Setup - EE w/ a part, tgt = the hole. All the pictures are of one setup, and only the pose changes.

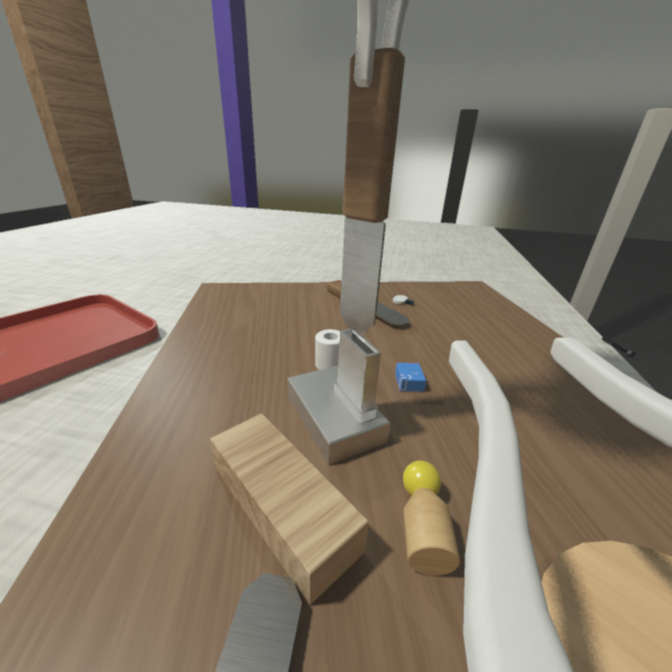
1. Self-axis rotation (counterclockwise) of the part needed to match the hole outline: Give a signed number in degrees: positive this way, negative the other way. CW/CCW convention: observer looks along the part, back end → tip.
-24
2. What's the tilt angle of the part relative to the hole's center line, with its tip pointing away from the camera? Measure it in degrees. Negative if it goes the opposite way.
0
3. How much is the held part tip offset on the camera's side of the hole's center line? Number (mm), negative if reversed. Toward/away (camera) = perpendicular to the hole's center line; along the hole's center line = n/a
-5.8
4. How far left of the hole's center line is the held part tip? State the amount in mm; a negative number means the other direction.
+2.4
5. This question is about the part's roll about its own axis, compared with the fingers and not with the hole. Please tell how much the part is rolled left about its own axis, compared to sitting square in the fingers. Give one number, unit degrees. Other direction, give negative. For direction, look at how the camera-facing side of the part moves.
0
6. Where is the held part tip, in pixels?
(356, 330)

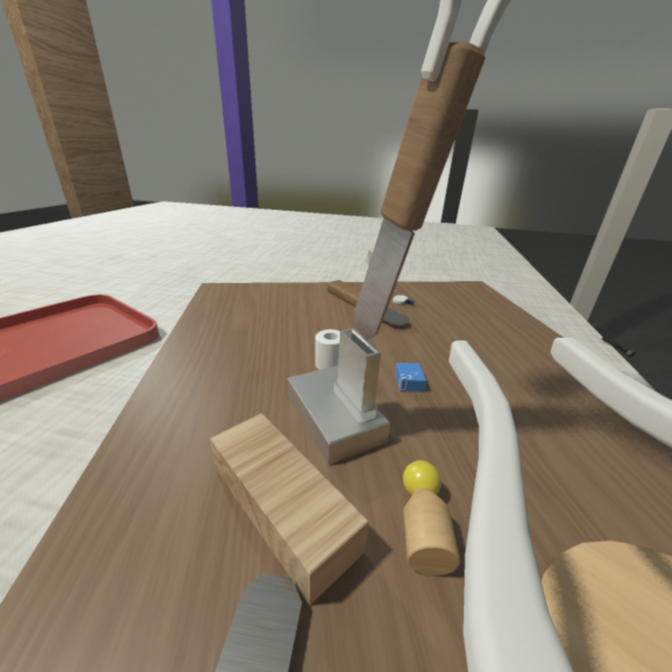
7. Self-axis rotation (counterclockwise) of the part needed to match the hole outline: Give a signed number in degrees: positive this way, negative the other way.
+1
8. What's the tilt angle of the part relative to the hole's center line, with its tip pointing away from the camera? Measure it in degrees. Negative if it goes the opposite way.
+3
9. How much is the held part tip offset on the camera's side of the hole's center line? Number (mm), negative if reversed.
+2.1
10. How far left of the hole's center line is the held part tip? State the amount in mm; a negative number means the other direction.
-1.0
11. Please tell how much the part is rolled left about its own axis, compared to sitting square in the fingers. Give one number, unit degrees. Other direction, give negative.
0
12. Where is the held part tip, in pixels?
(361, 333)

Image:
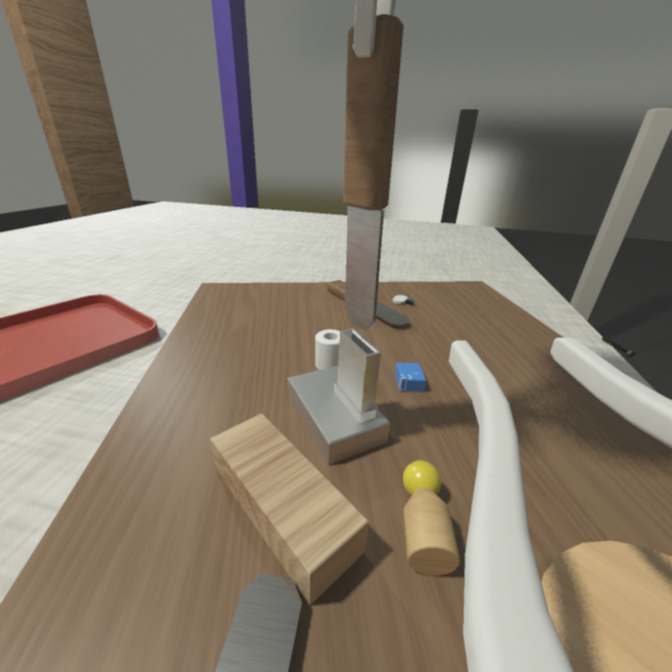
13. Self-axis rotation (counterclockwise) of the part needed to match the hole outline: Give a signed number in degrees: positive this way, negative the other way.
-10
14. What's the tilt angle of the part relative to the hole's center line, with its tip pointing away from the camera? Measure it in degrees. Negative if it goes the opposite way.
+1
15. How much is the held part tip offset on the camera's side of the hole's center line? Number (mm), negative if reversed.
+2.4
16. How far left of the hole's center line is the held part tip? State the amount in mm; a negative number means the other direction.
+1.0
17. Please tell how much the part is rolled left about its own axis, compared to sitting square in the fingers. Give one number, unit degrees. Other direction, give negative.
+32
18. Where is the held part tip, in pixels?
(358, 326)

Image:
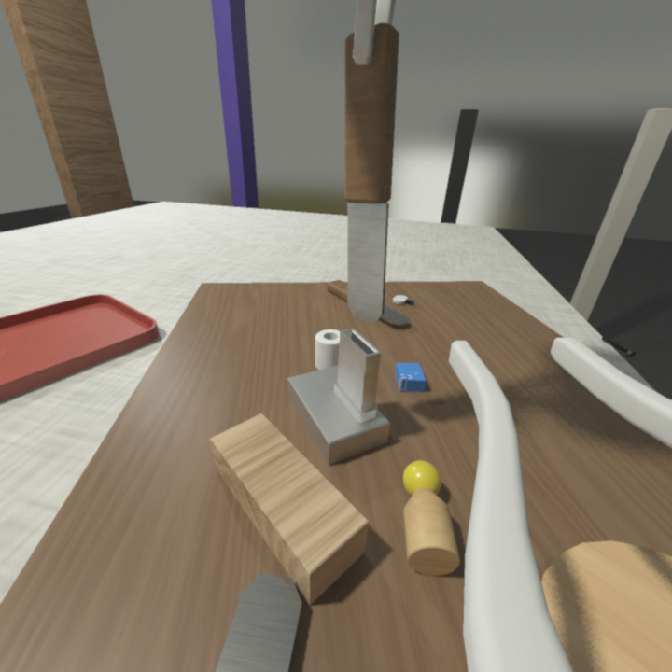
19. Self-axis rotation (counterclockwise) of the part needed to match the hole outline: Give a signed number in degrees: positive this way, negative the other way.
-21
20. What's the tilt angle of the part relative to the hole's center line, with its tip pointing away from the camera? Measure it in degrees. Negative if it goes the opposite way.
-4
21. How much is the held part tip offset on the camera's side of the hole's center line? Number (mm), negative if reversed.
-1.5
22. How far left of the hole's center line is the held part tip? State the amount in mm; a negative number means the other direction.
-2.1
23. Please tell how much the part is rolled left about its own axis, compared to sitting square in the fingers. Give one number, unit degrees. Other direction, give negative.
+16
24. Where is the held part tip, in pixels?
(364, 322)

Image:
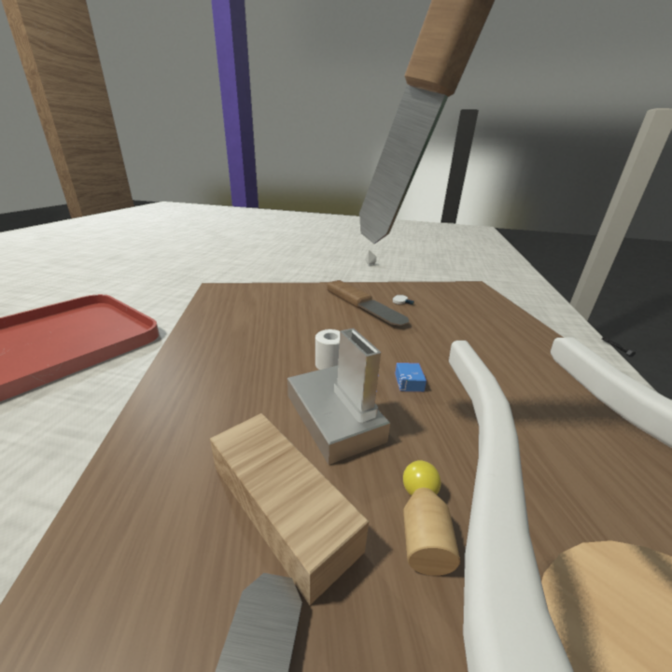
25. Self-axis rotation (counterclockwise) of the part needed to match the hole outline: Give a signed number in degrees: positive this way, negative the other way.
-4
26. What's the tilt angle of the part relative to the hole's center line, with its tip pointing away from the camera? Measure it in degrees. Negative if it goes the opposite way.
+3
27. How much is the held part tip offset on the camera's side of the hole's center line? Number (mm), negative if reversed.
0.0
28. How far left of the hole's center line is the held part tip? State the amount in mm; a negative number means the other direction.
+0.1
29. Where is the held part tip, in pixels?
(367, 238)

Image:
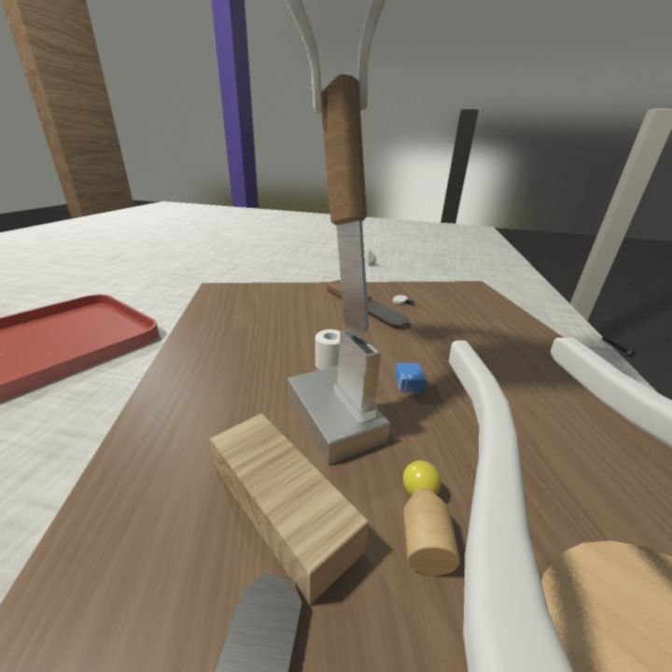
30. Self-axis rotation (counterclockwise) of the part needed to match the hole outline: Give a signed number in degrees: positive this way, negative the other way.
-3
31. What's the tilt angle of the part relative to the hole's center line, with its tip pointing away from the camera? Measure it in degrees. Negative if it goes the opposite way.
-14
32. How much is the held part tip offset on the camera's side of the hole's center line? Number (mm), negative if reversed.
-2.6
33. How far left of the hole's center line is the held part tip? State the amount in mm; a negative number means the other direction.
+1.7
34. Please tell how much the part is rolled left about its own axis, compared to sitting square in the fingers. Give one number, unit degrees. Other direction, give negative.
-29
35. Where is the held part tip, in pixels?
(356, 336)

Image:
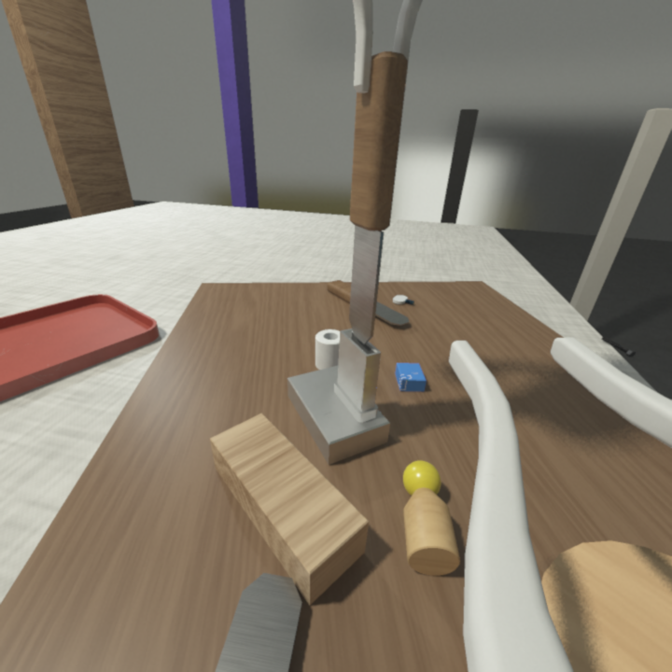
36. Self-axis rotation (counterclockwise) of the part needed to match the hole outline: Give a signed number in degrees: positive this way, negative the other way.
0
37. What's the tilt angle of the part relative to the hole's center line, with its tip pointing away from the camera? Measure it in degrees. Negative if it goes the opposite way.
0
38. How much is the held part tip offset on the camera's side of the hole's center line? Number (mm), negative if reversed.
0.0
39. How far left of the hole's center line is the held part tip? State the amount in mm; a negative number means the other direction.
0.0
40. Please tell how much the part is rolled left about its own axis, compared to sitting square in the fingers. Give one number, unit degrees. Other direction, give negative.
0
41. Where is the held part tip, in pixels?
(359, 339)

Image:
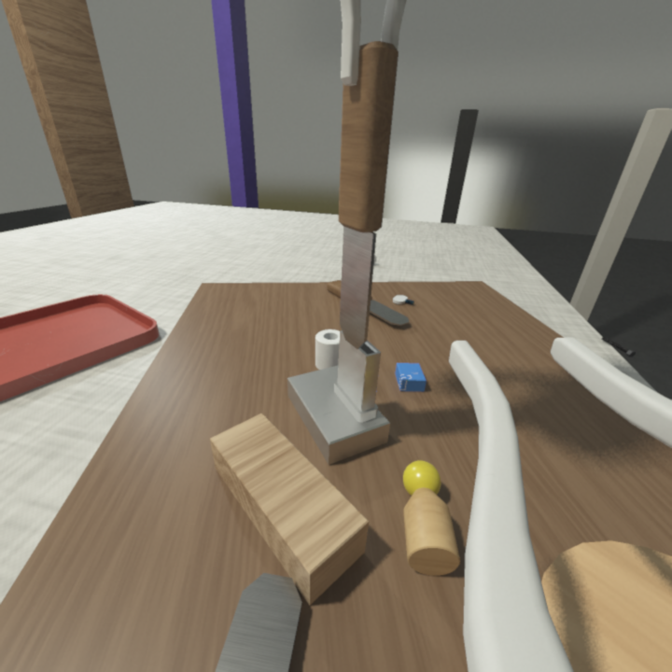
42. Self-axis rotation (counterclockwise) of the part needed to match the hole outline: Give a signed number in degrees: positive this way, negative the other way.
-5
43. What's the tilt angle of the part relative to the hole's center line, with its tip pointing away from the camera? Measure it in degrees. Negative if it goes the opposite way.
+1
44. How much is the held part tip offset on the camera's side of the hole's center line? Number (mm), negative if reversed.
+8.2
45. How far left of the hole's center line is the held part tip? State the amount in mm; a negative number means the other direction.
+4.2
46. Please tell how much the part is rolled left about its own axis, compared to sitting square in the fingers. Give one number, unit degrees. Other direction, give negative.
0
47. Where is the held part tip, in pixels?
(351, 344)
